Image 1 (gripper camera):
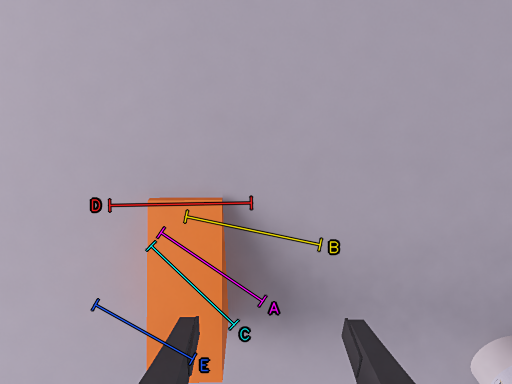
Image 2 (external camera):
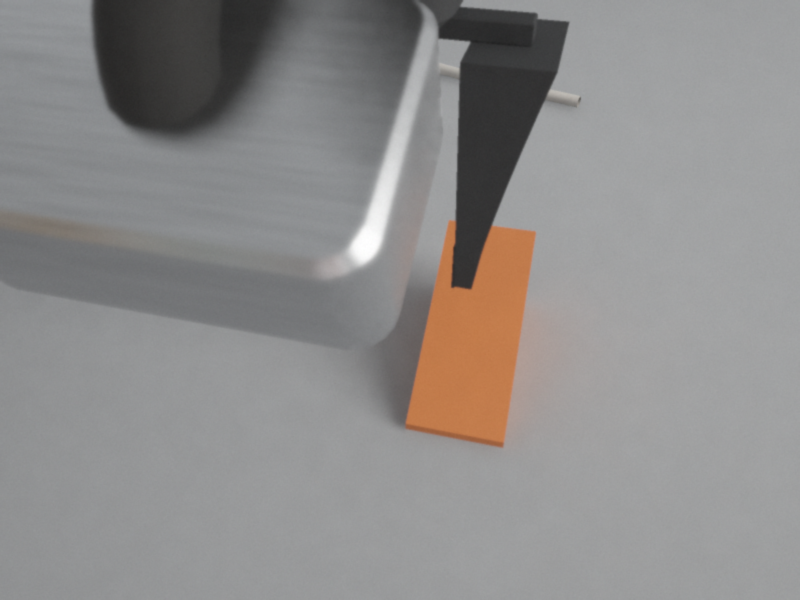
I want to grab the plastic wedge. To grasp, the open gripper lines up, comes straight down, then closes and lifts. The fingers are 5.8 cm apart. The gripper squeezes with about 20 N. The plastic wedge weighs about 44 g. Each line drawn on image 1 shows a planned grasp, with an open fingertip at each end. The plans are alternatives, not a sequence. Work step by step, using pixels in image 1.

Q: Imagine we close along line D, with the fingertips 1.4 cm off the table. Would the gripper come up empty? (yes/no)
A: Open fingertips: [109, 205] and [251, 202]
Way in: clear.
Between the pads: nothing. They close 1.0 cm short of it.
Answer: yes

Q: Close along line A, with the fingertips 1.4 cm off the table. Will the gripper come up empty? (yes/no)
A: Open fingertips: [160, 232] and [262, 301]
Way in: clear.
The fingers overlap it by 0.7 cm from their tips.
They meet a corner or a slope.
That's too steep for friction to hold.
Answer: yes
